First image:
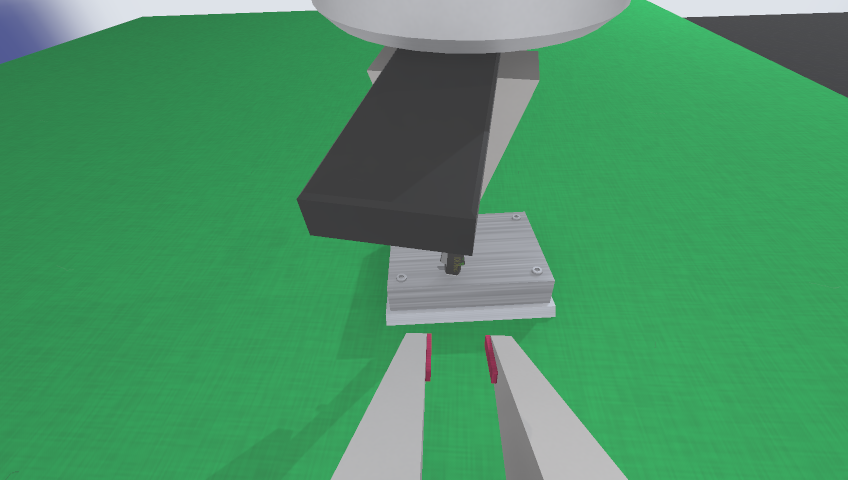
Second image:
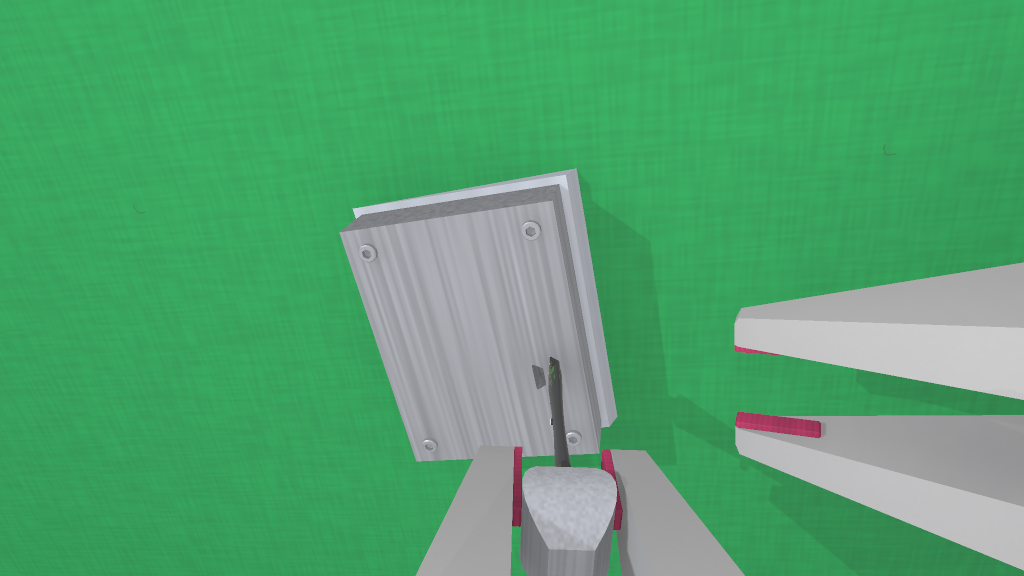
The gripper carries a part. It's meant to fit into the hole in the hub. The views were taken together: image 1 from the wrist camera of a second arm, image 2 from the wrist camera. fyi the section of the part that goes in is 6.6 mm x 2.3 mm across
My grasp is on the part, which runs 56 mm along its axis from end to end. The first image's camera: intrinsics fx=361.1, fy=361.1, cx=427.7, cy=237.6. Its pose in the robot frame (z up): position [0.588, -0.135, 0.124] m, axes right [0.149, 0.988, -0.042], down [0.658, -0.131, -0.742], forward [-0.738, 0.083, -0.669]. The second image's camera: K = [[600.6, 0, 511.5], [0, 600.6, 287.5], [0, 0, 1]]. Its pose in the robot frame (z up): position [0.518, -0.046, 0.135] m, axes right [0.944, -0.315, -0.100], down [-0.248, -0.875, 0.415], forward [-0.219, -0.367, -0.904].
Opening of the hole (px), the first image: (445, 267)
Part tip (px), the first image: (452, 273)
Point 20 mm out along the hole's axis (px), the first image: (444, 228)
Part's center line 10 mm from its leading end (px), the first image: (452, 257)
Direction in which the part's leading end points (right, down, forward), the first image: [0.02, 0.68, 0.73]
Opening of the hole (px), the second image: (539, 376)
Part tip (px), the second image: (553, 367)
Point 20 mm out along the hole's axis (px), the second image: (526, 431)
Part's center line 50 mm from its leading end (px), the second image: (567, 533)
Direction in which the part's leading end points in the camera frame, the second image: [0.02, -0.39, 0.92]
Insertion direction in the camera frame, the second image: [0.18, -0.43, 0.89]
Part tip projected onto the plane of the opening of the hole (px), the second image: (554, 366)
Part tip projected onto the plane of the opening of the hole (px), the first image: (452, 274)
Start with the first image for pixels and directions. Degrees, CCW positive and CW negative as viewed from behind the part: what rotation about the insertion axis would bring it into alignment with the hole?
13°
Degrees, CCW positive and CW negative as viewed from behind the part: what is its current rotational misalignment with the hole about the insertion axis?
-13°
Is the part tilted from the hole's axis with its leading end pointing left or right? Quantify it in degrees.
Left, 2 degrees
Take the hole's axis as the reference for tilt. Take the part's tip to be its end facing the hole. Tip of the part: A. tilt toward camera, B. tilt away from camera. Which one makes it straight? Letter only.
A
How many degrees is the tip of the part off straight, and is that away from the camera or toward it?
9°, away from the camera
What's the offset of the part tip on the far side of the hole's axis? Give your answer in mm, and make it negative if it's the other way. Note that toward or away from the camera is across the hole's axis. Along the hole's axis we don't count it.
-3.8
